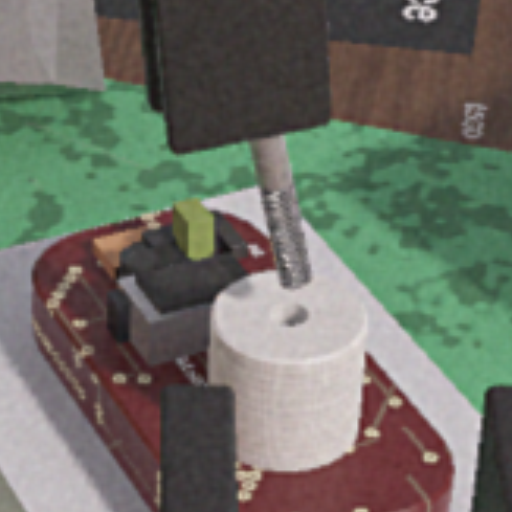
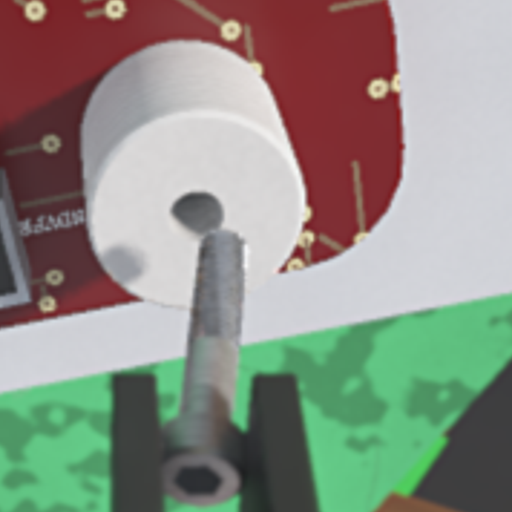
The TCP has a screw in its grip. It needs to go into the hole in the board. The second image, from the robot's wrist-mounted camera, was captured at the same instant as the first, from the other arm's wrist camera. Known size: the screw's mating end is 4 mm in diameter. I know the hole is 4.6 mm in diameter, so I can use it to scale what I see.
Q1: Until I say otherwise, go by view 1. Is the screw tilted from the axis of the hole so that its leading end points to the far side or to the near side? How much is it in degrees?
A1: near side, 6°
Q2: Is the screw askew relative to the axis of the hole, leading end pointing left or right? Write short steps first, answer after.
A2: Leading end at [296, 281]
10 mm back along its center line: [279, 202]
If it were straight, that would be at [301, 205]
The difference has a component of 22.2 px left
At about 9.21 px/mm, that's 22.2 / 9.21 = 2.4 mm
Its rear end leans asin(2.4 / 10) = 14° that way, so its leading end points right
Final answer: right
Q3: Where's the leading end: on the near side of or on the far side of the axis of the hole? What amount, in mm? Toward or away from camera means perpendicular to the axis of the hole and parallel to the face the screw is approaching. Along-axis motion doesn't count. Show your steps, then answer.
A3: View 1: leading end at [296, 281], hole at [289, 314]
View 2: leading end at [223, 247], hole at [196, 216]
Let g be the gap along the axis, d the offset away from view 1's camera, and s the offset to the right in view 1
s ≈ 0.6 mm
In view 1 it looks 3.6 mm out along the axis: 0.81 g + 0.59 d = 3.6
In view 2 it looks 1.6 mm across the axis (right is positive): -0.86 d + 0.52 s = 1.6
Solving: g = 5.5 mm, d = -1.5 mm
Final answer: near side, 1.5 mm
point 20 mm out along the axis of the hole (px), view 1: [299, 163]
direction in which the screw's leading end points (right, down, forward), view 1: [0.22, 0.80, 0.56]
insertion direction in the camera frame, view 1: [-0.02, 0.74, 0.67]
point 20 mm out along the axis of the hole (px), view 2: [223, 344]
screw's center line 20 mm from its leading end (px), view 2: [203, 430]
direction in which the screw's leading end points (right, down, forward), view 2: [0.13, -0.74, 0.66]
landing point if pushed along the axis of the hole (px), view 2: [215, 215]
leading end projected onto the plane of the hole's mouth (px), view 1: [293, 322]
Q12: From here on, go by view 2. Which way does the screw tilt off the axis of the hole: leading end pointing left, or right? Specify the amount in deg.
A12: right, 12°
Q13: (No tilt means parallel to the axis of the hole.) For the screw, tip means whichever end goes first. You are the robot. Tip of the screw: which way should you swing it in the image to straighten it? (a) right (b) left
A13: b
